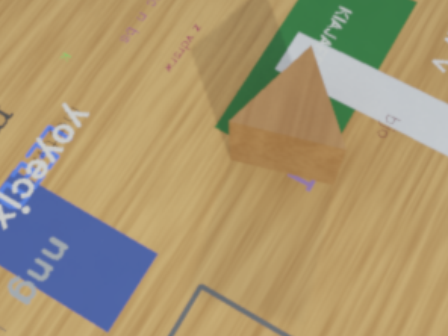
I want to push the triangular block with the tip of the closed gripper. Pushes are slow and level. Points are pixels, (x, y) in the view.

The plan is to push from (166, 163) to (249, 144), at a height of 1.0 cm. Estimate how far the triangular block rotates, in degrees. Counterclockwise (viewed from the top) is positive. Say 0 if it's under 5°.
0
